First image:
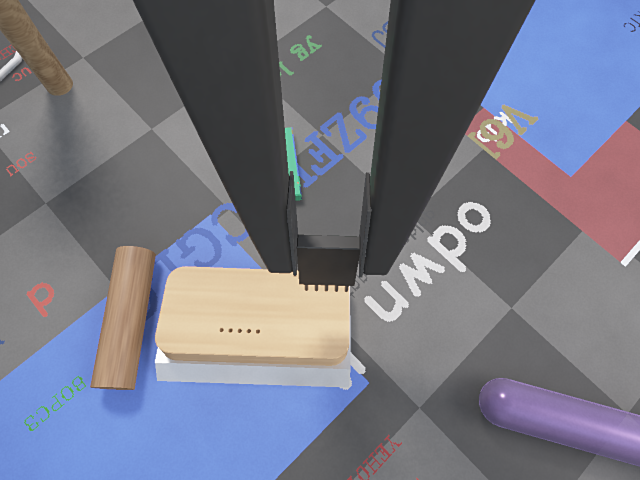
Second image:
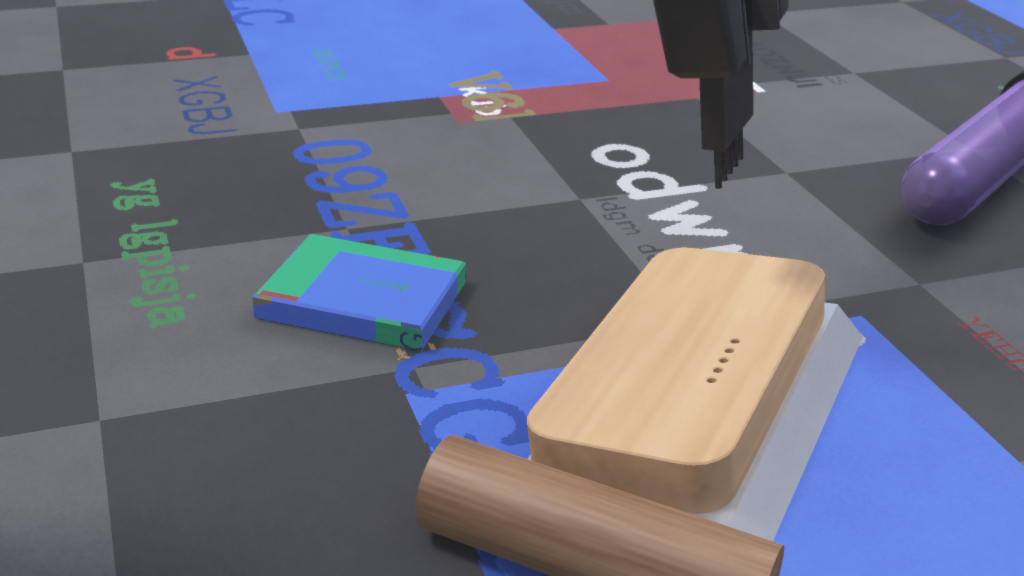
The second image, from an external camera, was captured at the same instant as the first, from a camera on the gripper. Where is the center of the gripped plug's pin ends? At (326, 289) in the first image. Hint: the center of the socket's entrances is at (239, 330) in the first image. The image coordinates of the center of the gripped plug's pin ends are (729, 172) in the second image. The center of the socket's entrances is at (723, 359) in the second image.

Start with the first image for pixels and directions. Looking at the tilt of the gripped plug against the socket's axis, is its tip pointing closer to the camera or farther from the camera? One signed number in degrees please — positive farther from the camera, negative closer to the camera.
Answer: 0
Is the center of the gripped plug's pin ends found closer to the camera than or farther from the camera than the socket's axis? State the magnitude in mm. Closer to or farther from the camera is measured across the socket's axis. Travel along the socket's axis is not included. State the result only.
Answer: 3 mm farther
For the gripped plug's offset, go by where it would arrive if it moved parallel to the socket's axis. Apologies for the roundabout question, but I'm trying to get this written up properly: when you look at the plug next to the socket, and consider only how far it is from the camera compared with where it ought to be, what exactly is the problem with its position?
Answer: It's too far from the camera
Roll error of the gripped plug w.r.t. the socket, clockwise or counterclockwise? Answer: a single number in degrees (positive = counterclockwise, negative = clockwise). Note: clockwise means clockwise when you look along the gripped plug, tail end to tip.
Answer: 0
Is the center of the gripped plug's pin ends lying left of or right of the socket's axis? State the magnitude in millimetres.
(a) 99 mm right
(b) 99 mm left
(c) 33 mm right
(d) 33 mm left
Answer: c
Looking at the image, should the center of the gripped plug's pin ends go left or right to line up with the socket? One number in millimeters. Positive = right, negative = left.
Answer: -33
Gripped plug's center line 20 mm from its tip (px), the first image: (327, 263)
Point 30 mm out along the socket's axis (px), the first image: (229, 299)
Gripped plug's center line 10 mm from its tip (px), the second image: (728, 124)
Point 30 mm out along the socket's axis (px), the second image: (719, 206)
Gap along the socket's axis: 22 mm
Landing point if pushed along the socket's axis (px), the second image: (731, 274)
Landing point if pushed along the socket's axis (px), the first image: (324, 313)
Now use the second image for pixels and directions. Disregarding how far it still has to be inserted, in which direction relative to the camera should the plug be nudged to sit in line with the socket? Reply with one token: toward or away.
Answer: toward
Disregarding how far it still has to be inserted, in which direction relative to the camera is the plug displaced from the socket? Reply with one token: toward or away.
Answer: away
